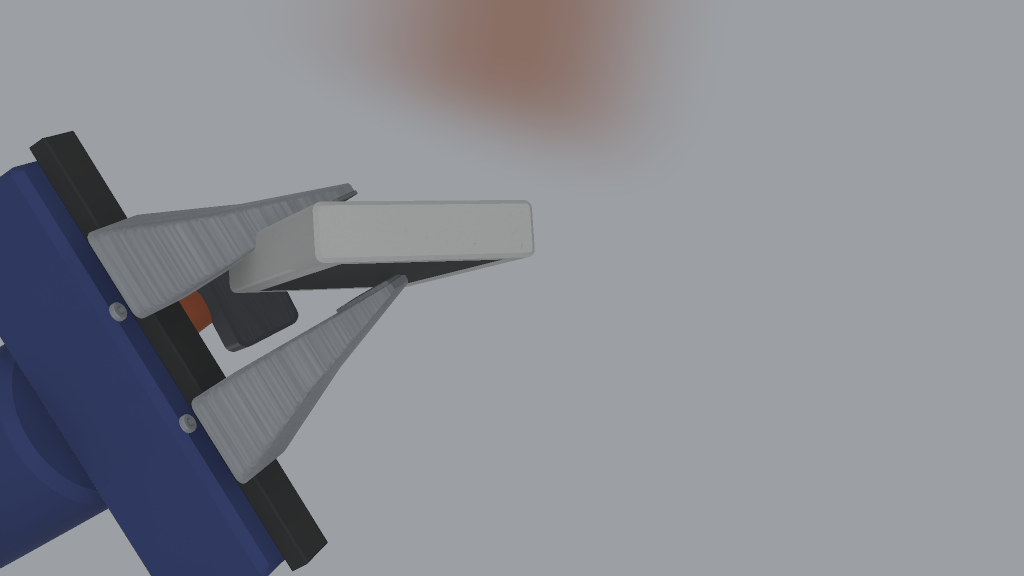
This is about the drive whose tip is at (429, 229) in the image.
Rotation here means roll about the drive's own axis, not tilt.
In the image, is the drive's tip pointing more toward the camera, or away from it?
Toward
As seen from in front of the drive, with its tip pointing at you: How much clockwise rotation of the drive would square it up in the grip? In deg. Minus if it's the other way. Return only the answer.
-28
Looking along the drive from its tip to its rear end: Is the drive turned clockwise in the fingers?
Yes
